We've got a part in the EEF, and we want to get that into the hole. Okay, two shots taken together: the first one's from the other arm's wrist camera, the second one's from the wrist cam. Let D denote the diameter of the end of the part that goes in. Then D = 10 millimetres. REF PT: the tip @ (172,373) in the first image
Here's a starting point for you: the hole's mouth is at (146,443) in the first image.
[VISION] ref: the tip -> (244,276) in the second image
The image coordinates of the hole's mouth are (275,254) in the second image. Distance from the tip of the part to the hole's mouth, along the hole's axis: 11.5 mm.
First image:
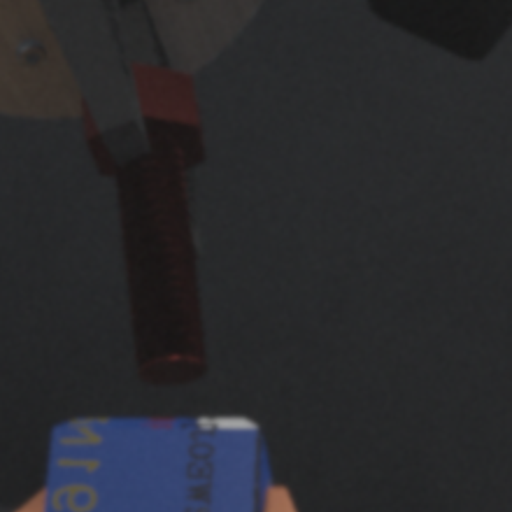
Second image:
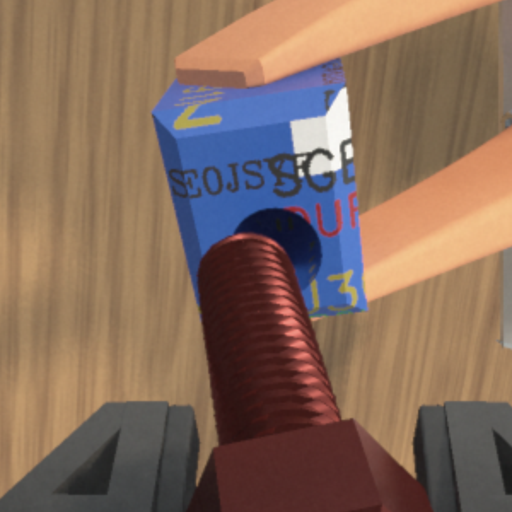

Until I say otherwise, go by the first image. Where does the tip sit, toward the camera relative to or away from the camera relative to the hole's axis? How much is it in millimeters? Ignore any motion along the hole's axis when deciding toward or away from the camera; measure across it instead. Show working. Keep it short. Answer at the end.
The first image: tip at (172,373), hole at (146,443)
The second image: tip at (244,276), hole at (275,254)
Let g be the gap along the axis, d the offset away from the first image's camera, and s the offset to the right in the first image
s ≈ 2.9 mm
In the first image it looks 9.8 mm out along the axis: 0.91 g - 0.41 d = 9.8
In the second image it looks -2.9 mm across the axis (right is positive): -0.9 d - 0.44 s = -2.9
Solving: g = 11.6 mm, d = 1.8 mm
Answer: Away, 1.8 mm

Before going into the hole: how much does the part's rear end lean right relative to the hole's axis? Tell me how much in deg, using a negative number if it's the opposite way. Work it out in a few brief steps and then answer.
Tip at (172,373)
30 mm back along its center line: (149,171)
If it were straight, that would be at (186,188)
The difference has a component of 37.6 px left
At about 7.08 px/mm, that's 37.6 / 7.08 = 5.3 mm
Its rear end leans asin(5.3 / 30) = 10° that way, so its tip points right
Answer: -10

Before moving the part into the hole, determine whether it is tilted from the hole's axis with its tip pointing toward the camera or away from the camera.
Away
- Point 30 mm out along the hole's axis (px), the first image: (161,247)
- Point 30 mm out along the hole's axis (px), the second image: (264,387)
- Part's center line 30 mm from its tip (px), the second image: (292,483)
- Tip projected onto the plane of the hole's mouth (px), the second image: (251,236)
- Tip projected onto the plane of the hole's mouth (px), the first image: (167,451)
